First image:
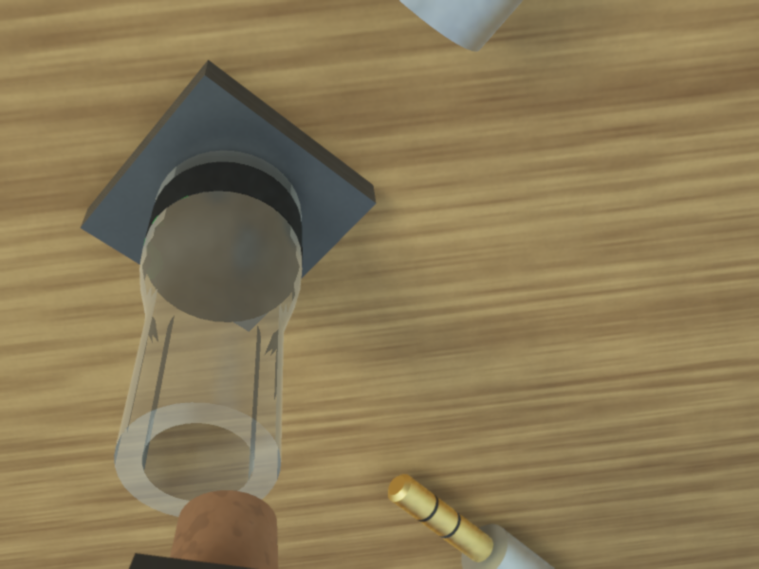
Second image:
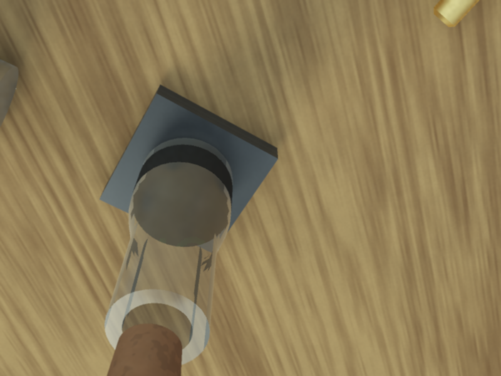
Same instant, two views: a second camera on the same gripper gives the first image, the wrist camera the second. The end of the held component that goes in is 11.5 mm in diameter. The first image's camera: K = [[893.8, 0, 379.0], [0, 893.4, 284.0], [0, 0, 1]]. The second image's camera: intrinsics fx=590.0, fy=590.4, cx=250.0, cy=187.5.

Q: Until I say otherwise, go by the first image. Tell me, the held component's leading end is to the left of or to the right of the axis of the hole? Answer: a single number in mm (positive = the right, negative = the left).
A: +3.8
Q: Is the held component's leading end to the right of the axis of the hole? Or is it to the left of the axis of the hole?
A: Right
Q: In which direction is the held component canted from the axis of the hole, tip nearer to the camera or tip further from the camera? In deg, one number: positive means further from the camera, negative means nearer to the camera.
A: -1
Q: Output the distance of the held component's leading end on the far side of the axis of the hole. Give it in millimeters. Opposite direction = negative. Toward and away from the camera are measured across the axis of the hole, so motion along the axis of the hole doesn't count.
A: +0.3
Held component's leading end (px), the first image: [227, 523]
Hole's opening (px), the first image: [198, 463]
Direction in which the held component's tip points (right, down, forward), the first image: [-0.06, -0.58, 0.81]
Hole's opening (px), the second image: [157, 330]
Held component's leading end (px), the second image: [149, 347]
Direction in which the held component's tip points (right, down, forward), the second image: [-0.01, -0.50, 0.86]
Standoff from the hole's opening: 8.0 mm
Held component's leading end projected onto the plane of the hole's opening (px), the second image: [156, 313]
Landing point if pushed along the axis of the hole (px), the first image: [232, 467]
